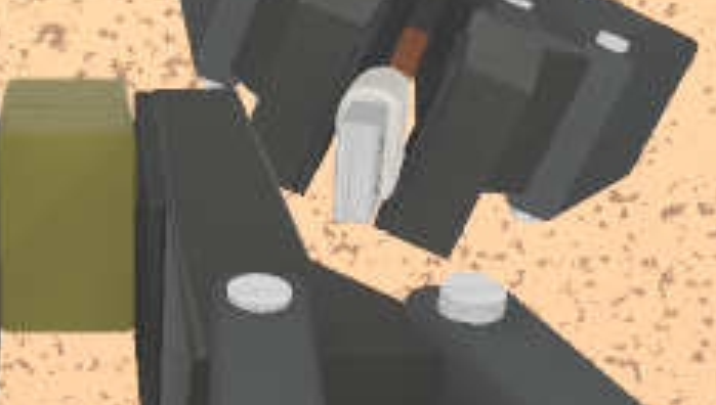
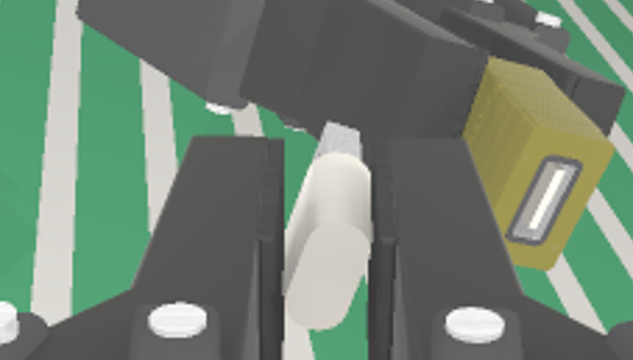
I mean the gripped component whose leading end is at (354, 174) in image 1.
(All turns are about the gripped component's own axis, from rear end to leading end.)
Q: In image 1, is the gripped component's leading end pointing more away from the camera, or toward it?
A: Toward

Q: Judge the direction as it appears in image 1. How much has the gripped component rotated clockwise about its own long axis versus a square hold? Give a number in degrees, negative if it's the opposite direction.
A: -18

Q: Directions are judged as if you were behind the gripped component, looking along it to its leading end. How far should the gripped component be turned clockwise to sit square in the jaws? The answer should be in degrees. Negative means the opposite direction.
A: -18
